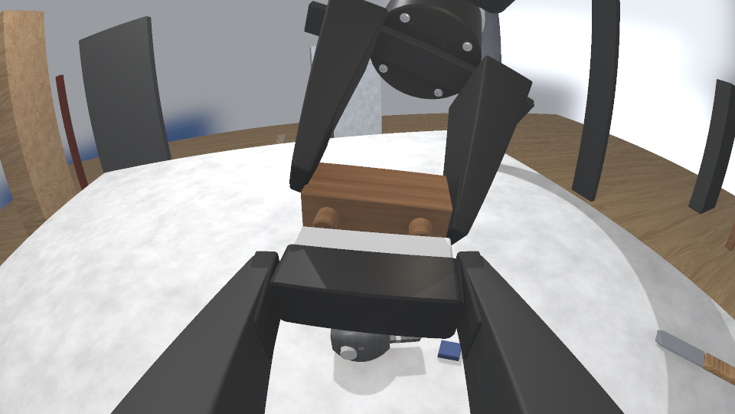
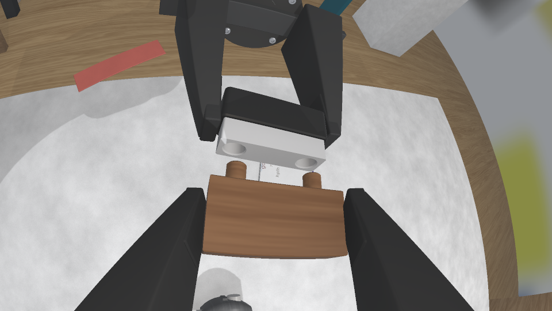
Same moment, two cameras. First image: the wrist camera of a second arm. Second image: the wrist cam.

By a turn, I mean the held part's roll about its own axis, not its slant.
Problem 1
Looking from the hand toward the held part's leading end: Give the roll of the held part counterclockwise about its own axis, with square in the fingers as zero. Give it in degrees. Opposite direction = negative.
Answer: -18
